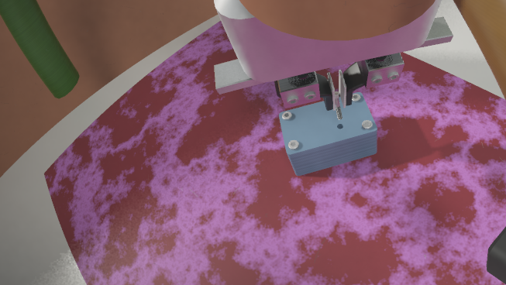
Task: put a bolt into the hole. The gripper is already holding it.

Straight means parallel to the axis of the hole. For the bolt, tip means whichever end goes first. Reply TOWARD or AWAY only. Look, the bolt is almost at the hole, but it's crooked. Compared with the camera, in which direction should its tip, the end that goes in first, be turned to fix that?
AWAY
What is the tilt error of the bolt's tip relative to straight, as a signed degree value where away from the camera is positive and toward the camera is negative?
-18°
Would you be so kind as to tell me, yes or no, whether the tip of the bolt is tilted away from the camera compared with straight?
No
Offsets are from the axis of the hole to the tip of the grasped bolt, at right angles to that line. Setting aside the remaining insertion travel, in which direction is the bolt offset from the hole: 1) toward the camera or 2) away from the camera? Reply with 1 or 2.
1
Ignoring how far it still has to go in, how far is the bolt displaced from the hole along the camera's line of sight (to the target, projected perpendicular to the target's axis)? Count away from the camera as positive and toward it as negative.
-1.4 mm
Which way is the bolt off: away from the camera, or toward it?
toward
